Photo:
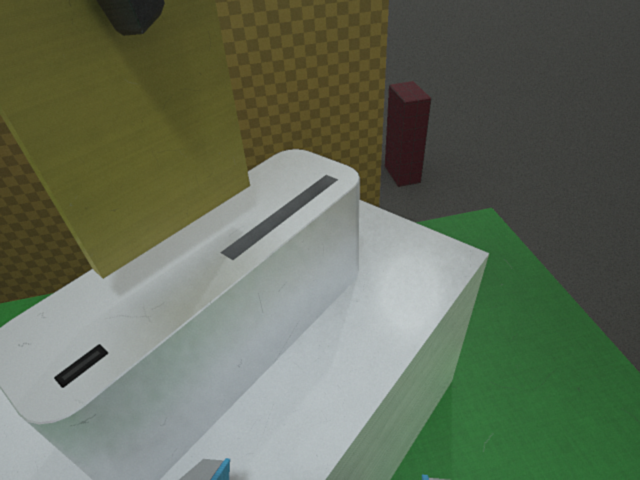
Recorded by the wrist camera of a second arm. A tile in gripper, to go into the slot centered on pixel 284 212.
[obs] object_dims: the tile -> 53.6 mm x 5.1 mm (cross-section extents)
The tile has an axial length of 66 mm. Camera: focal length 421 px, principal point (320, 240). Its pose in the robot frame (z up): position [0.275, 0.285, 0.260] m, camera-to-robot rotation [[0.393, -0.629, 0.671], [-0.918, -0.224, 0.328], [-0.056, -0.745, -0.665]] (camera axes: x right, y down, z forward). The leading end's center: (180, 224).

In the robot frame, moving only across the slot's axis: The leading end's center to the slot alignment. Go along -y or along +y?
-y
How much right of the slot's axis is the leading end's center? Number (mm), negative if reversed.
-34
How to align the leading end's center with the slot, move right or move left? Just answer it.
right
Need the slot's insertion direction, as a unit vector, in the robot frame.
[0.00, 0.00, -1.00]
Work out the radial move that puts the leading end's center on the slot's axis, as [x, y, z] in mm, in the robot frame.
[28.2, -20.3, 0.0]
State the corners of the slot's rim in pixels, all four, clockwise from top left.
(219, 252), (326, 174), (338, 179), (233, 260)
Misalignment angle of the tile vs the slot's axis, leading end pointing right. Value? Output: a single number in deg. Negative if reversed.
-0.3
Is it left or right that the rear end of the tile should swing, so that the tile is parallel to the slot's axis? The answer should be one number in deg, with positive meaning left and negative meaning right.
0.3
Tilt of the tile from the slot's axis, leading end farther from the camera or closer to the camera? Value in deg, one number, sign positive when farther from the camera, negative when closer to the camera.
1.2
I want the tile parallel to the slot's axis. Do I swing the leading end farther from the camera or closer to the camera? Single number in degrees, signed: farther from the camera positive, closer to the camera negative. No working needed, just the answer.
-1.2
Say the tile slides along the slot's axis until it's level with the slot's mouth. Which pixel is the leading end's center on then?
(189, 250)
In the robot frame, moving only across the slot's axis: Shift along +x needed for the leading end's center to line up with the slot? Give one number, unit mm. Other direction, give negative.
28
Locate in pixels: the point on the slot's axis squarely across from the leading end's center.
(281, 186)
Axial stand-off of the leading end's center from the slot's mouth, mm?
11 mm
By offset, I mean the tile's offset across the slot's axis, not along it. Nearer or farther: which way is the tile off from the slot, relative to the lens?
Nearer
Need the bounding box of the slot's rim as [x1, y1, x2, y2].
[219, 174, 338, 260]
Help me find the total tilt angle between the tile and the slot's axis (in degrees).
1.2°
